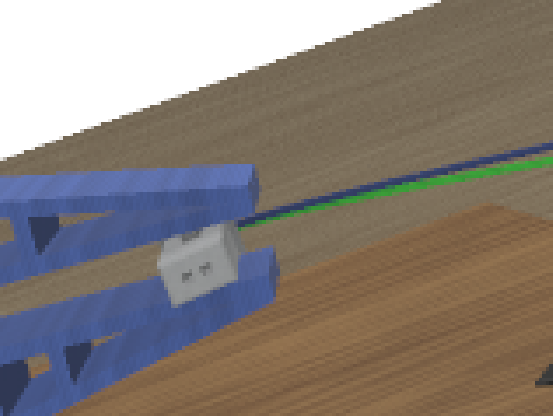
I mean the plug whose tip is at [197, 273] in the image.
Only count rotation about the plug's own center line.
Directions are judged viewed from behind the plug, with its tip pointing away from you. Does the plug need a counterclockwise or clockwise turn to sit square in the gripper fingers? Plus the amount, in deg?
8.3 degrees counterclockwise
